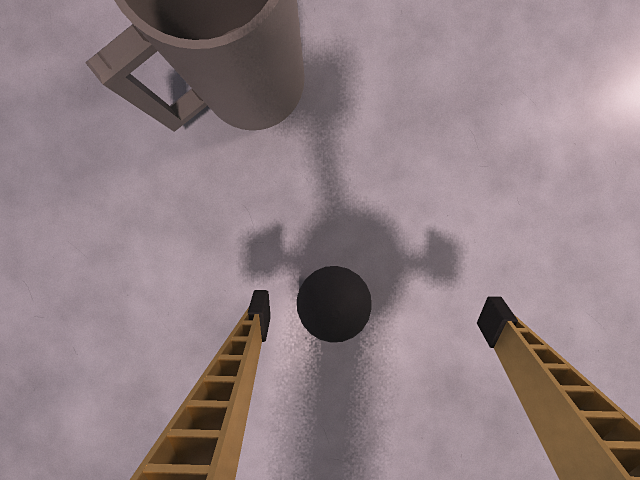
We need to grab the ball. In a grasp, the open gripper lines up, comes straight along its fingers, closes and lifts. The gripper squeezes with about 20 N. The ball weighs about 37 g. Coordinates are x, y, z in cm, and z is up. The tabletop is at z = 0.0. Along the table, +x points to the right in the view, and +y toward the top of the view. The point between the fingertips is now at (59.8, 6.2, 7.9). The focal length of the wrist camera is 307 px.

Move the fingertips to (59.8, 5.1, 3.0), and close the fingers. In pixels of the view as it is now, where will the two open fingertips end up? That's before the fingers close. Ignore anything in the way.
(282, 301) and (440, 305)

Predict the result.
It's held firmly, and lifts cleanly.

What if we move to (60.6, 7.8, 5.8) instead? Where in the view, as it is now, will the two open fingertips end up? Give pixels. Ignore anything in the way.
(290, 264) and (475, 269)

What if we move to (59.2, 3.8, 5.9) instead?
(265, 337) and (449, 342)

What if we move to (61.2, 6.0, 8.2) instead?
(299, 309) and (514, 315)
